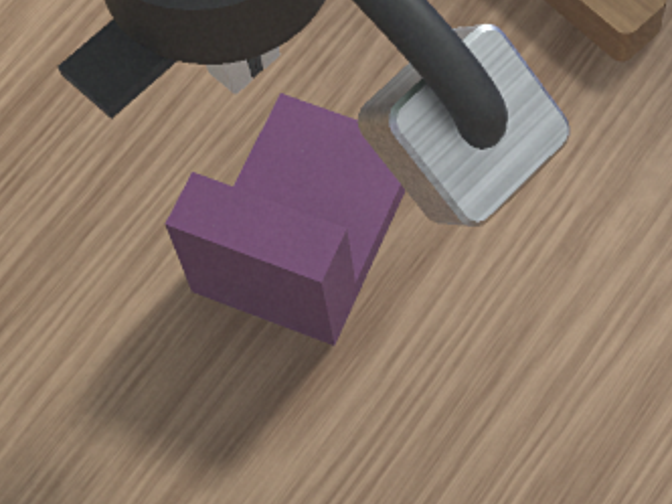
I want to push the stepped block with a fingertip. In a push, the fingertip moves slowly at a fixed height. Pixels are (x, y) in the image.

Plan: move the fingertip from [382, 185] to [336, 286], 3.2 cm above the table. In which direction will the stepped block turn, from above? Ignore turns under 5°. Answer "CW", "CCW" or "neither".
CW
